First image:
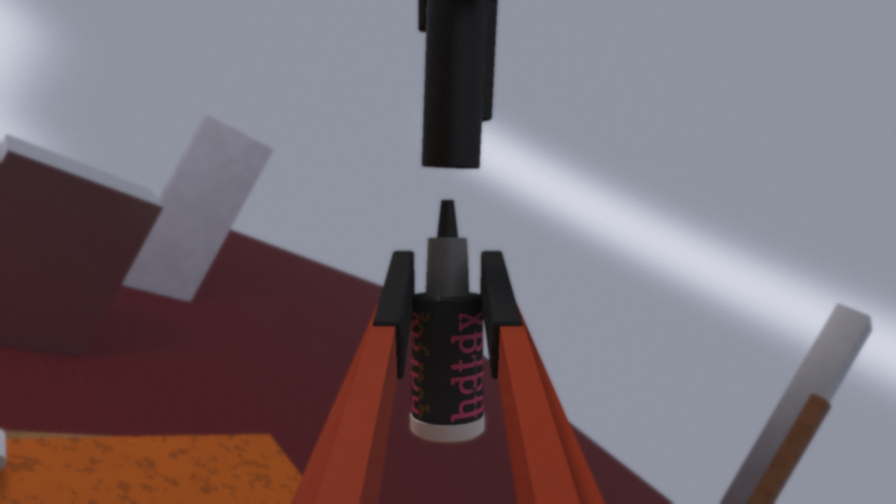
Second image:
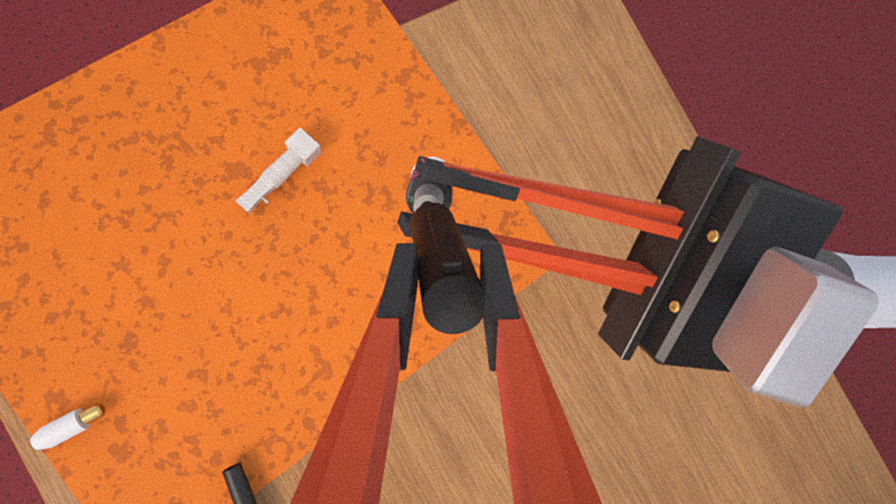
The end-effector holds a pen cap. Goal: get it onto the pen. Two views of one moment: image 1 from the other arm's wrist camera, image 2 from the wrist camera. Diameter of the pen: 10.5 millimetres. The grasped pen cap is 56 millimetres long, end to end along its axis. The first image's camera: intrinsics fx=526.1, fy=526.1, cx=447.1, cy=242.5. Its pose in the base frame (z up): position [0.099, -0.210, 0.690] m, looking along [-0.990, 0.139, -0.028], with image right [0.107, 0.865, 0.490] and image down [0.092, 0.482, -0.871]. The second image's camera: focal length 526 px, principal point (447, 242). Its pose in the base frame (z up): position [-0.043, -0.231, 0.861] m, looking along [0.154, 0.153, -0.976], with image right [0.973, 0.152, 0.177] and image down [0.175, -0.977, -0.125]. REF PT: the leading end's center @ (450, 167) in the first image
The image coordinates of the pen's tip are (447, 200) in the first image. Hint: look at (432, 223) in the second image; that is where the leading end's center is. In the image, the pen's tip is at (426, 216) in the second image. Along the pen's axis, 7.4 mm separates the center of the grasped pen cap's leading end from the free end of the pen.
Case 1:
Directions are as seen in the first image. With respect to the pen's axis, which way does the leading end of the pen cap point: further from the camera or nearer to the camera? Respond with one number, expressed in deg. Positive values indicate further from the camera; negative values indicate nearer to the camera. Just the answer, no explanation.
6
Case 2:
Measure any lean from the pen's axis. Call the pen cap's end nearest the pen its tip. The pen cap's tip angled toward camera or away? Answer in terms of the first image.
away
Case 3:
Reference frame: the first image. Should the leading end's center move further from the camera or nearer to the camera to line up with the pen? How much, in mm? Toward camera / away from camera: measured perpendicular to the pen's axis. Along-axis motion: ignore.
Further, 2.2 mm
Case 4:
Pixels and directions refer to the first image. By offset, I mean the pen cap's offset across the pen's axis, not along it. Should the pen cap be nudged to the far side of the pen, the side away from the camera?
Yes
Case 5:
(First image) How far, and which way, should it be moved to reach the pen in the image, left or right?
0.7 mm left
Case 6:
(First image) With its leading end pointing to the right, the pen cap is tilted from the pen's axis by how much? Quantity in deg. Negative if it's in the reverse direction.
-2
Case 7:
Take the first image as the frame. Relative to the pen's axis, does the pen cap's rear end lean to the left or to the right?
Right
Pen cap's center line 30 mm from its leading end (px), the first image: (456, 34)
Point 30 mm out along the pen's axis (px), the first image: (447, 73)
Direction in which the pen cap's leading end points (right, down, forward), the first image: [-0.04, 0.99, 0.11]
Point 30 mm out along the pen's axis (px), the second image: (421, 249)
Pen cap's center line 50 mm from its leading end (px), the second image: (451, 292)
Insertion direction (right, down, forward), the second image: [0.01, -0.35, 0.94]
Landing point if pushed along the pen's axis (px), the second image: (433, 216)
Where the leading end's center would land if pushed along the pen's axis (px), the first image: (450, 199)
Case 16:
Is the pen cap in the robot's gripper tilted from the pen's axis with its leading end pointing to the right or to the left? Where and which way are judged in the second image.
Left
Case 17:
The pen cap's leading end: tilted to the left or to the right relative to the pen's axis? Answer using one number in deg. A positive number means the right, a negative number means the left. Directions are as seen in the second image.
-6
